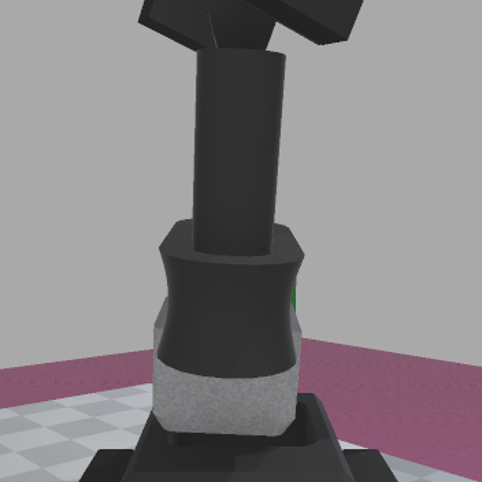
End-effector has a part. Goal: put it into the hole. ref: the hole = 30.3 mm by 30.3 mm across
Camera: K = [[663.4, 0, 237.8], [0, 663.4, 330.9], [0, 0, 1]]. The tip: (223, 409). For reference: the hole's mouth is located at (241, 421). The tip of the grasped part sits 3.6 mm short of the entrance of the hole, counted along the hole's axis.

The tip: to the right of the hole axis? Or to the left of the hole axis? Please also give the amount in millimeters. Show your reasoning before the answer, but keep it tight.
Tip at (223, 409), hole at (241, 421)
Gap along the axis ≈ 3.6 mm
Pushed straight in, it lands at (223, 425)
Its miss has a component of 17.5 px to the left
Scale that way ≈ 4.72 px/mm
Offset = 17.5 / 4.72 = 3.7 mm
Final answer: left, 3.7 mm

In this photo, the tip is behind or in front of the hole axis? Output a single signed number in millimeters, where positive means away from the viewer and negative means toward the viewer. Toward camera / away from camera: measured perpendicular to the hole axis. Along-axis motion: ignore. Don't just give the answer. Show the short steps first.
Tip at (223, 409), hole at (241, 421)
Gap along the axis ≈ 3.6 mm
Pushed straight in, it lands at (223, 425)
Its miss has a component of 4.8 px toward the viewer
Scale that way ≈ 1.53 px/mm
Offset = 4.8 / 1.53 = 3.1 mm
Final answer: -3.1

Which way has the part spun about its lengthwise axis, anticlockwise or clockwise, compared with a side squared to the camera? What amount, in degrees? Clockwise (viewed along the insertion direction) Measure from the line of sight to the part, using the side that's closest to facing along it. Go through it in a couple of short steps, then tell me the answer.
Across its tip, its midline runs from (167, 406) to (280, 411)
Square to the camera, that would run from (167, 406) to (280, 412)
So it's rolled about 0°
Final answer: 0°

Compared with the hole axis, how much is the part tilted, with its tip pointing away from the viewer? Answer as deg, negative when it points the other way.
6

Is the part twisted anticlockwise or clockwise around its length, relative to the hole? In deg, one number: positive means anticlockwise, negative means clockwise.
0

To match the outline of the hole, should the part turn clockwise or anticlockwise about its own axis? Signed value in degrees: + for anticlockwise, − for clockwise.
0
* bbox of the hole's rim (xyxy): [162, 400, 320, 446]
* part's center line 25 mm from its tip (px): (229, 292)
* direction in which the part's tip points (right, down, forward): [-0.05, 0.96, 0.28]
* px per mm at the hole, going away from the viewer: 1.5
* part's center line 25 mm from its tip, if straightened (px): (223, 290)
